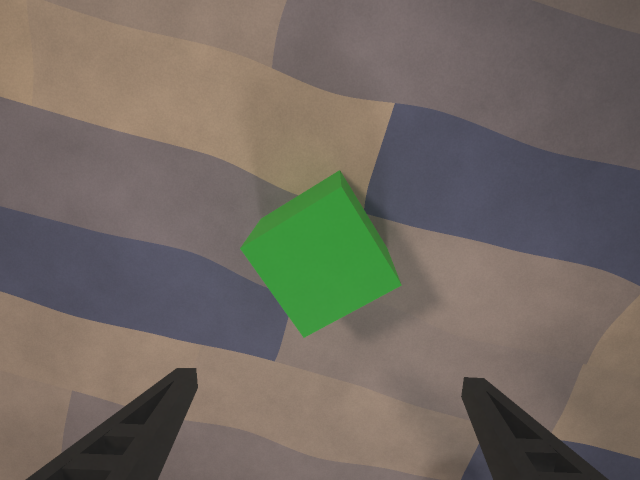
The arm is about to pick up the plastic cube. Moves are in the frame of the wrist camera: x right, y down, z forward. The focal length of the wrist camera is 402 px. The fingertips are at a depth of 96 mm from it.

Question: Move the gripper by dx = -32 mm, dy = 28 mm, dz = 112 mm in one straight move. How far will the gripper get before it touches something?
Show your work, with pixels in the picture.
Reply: Path of the gripper's tip: (328, 382) to (262, 360)
Height above the table: 106 mm to 9 mm
Nothing is in the way.
Answer: All the way
